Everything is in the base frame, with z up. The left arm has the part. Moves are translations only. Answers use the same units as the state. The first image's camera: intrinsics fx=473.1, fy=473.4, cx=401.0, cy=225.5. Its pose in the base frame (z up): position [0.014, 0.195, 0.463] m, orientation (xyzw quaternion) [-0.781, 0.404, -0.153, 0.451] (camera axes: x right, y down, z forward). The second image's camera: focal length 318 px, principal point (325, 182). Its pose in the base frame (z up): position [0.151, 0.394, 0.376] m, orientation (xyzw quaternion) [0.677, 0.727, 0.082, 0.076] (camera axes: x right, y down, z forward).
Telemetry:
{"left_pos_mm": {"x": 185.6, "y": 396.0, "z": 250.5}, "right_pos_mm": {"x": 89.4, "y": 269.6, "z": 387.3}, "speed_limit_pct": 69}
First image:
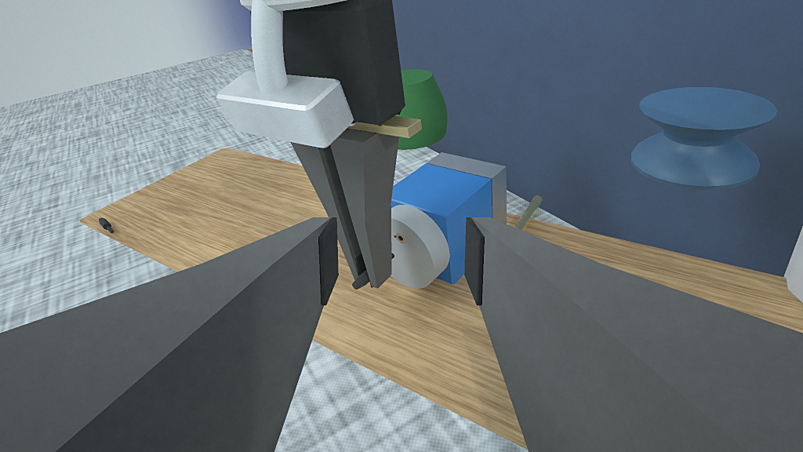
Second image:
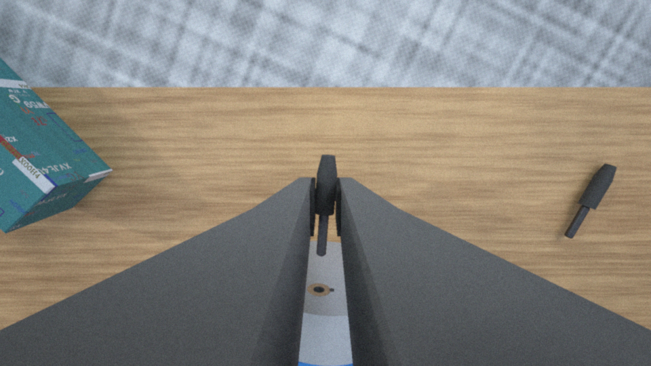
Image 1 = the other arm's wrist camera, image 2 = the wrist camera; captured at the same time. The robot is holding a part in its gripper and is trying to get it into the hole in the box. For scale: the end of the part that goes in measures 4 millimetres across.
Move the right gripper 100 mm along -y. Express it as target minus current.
{"x": 0.0, "y": -100.0, "z": 0.0}
